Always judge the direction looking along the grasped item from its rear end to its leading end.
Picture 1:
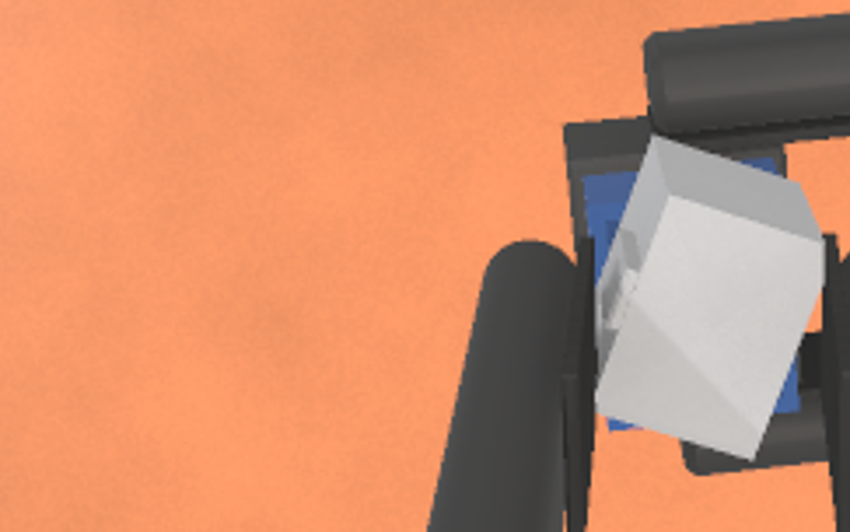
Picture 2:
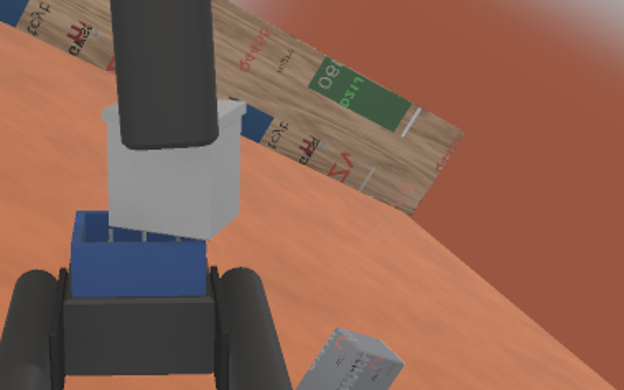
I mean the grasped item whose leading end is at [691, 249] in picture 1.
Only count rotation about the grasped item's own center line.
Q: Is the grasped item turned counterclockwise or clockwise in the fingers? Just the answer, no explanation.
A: clockwise
